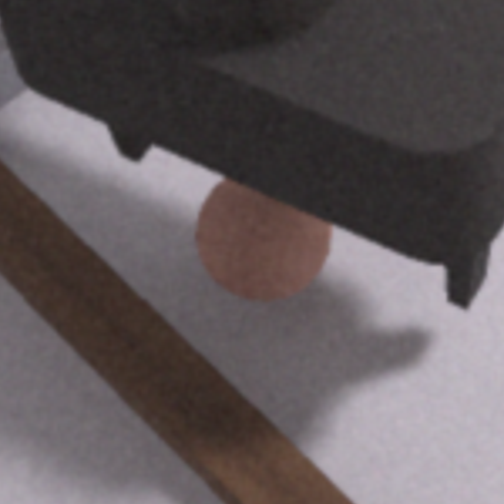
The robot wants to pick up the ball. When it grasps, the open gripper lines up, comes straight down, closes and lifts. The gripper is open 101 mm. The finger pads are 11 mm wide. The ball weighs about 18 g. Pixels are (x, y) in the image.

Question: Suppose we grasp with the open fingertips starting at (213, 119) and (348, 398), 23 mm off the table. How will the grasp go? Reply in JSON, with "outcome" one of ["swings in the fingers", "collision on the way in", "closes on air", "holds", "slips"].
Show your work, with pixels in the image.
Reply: Way in: clear.
The fingers overlap it by 16 mm from their tips.
Width at the pads: 37 mm
Once gripped, the pads press on it about 10° from head-on.
Weight: about 18 g
Center of mass: (264, 232), 1 mm horizontally from the middle of where it's gripped
The pads can hold that.
Answer: {"outcome": "holds"}
